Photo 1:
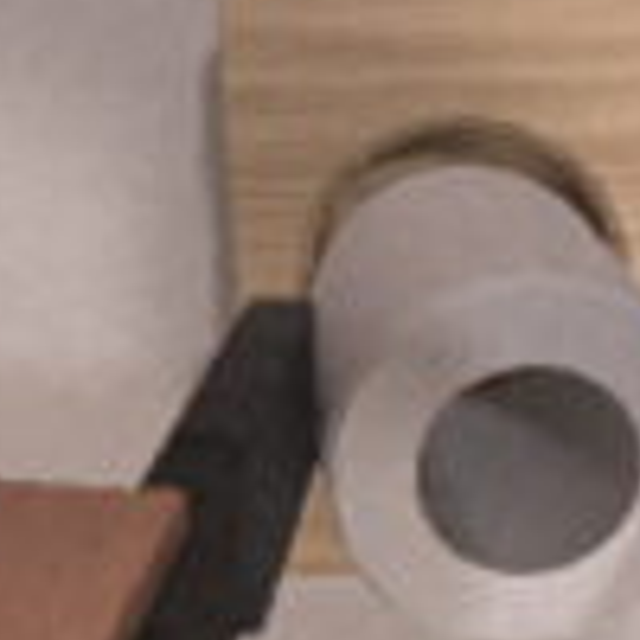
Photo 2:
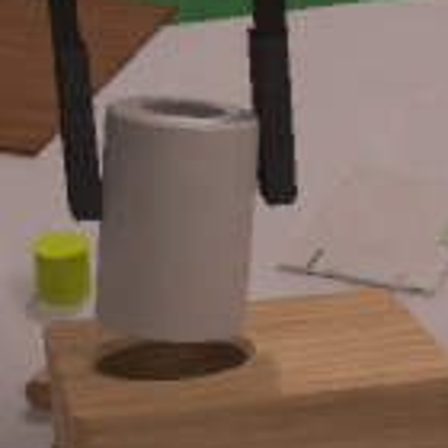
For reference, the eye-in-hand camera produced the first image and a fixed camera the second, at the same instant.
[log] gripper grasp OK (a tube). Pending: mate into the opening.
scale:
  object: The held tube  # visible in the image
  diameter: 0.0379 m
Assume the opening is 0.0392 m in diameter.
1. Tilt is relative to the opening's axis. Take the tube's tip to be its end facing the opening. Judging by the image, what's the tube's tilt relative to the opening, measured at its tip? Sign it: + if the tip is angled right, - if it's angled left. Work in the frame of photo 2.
-8°
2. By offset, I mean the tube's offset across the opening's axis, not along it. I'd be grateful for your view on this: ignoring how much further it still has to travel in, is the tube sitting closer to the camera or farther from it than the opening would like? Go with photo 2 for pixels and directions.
closer
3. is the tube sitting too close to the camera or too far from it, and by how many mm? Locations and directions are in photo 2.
too close to the camera, 2 mm
